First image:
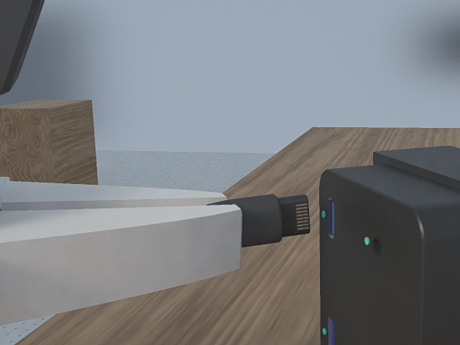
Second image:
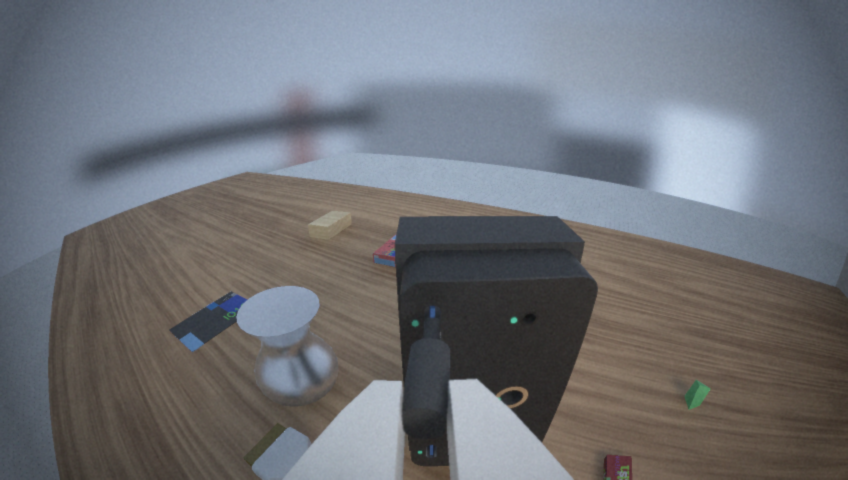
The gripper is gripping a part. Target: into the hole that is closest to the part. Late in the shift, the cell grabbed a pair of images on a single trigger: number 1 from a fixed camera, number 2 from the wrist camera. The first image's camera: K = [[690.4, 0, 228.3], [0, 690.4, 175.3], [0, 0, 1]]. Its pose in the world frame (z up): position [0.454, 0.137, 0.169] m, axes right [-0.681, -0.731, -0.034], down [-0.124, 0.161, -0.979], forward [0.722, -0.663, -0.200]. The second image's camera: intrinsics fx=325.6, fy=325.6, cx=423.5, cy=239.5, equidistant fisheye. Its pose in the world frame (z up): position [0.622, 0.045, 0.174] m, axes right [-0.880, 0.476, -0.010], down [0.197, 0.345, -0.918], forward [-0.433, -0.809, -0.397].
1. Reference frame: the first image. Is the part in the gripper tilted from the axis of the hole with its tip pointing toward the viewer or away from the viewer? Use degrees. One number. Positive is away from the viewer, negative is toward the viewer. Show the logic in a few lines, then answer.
If it were straight, the part would be seen about 70° from end-on
It's seen about 76° from end-on
Its back end leans 76 - 70 = 6° away from the viewer, so its tip points toward the viewer
Answer: -6
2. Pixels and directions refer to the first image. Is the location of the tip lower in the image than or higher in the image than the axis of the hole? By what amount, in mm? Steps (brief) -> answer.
Tip at (307, 213), hole at (330, 218)
Gap along the axis ≈ 7.5 mm
Pushed straight in, it lands at (330, 211)
Its miss has a component of 7.0 px toward the top of the picture
Scale that way ≈ 3.29 px/mm
Offset = 7.0 / 3.29 = 2.1 mm
Answer: higher, 2.1 mm
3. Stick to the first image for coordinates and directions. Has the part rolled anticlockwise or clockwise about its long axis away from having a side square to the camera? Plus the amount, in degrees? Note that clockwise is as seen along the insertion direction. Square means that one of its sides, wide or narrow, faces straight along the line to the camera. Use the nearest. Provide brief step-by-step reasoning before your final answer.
Across its tip, its midline runs from (306, 194) to (308, 232)
Square to the camera, that would run from (304, 193) to (310, 233)
So it's rolled about 16° clockwise
Answer: clockwise, 16°
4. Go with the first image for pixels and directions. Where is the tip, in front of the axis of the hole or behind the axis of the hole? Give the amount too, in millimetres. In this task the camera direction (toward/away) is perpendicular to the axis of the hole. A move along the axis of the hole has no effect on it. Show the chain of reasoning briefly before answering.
The first image: tip at (307, 213), hole at (330, 218)
The second image: tip at (432, 333), hole at (432, 322)
Let g be the gap along the axis, d the offset away from the first image's camera, and s the offset downward in the first image
s ≈ -2.1 mm
In the first image it looks 6.8 mm out along the axis: 0.93 g + 0.38 d = 6.8
In the second image it looks 0.0 mm across the axis (right is positive): -0.97 d + 0.24 s = 0.0
Solving: g = 7.5 mm, d = -0.5 mm
Answer: in front, 0.5 mm
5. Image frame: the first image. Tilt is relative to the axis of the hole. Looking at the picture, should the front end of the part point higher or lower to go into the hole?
lower
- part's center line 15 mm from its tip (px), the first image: (258, 220)
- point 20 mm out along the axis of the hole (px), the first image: (268, 224)
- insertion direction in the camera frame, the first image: [0.97, -0.08, 0.24]
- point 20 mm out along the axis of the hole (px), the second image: (434, 370)
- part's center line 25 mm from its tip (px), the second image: (425, 406)
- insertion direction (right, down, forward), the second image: [-0.01, -0.40, 0.92]
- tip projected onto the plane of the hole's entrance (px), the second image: (432, 317)
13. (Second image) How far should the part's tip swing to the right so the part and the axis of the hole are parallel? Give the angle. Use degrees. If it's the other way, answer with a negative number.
-5
